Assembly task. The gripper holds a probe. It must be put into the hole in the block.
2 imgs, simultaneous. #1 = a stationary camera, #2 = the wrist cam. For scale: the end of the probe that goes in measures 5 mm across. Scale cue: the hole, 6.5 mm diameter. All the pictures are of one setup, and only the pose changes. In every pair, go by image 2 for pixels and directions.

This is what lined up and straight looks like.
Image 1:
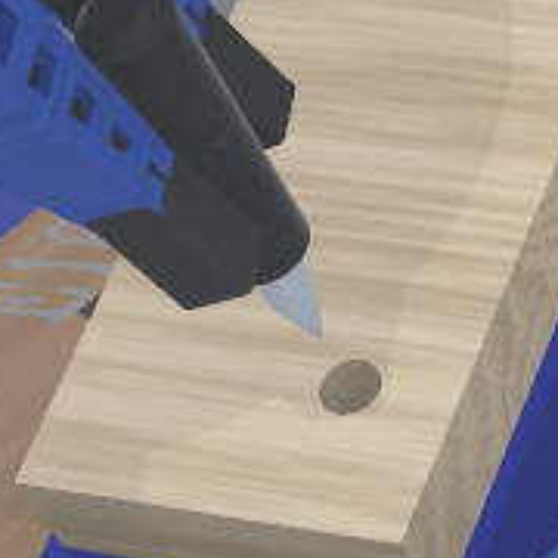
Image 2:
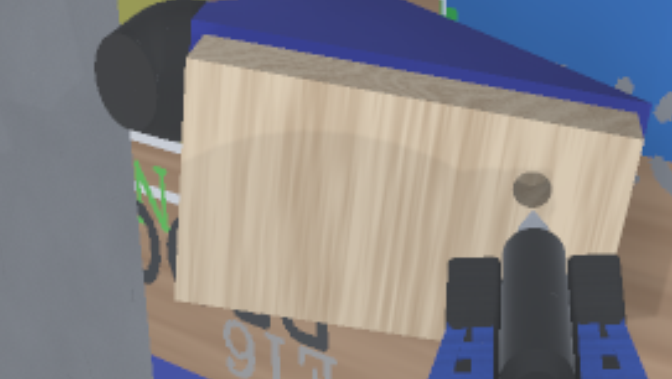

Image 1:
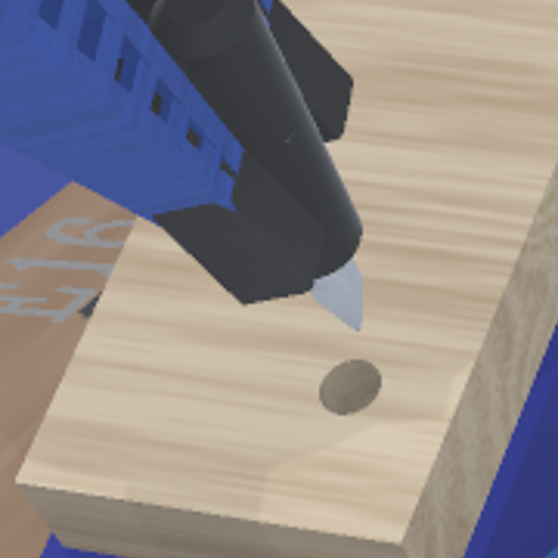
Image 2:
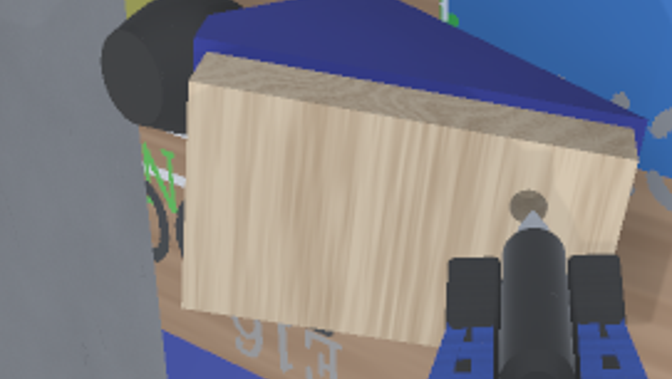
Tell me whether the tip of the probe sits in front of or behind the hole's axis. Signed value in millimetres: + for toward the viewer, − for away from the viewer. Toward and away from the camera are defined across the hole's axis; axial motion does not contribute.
5

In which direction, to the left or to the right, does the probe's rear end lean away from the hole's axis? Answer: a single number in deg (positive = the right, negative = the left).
1

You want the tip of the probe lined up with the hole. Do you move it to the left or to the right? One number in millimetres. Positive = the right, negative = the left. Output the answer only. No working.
-1

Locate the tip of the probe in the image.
(532, 213)

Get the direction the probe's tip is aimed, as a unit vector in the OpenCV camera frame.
[-0.04, -0.50, 0.87]

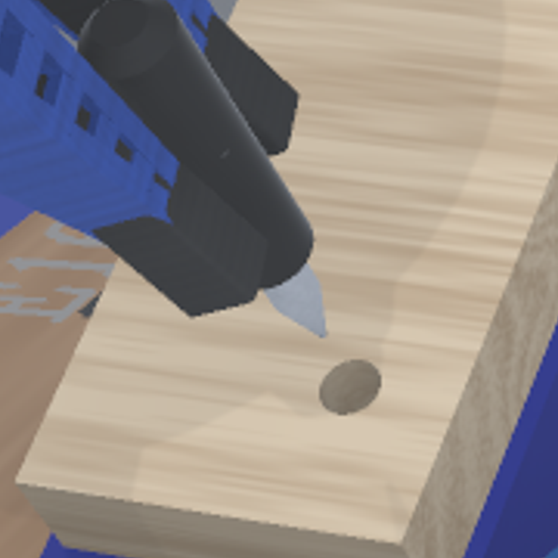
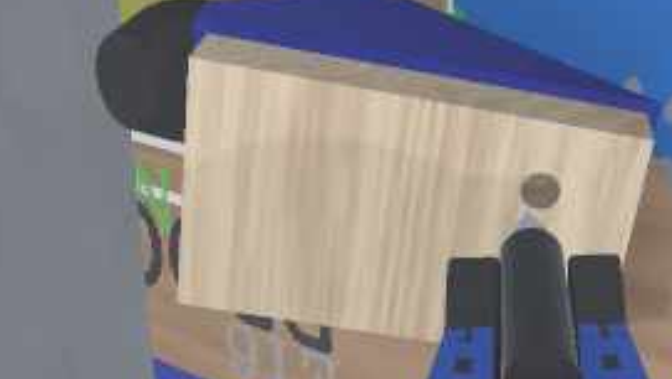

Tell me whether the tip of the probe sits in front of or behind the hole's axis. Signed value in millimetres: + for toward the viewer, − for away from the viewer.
-1

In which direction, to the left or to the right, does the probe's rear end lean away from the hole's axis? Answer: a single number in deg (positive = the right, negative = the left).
2

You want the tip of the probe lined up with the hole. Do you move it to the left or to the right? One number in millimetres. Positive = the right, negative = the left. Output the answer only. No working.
2

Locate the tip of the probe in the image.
(527, 212)

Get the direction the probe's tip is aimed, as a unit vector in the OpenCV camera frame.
[-0.07, -0.50, 0.86]
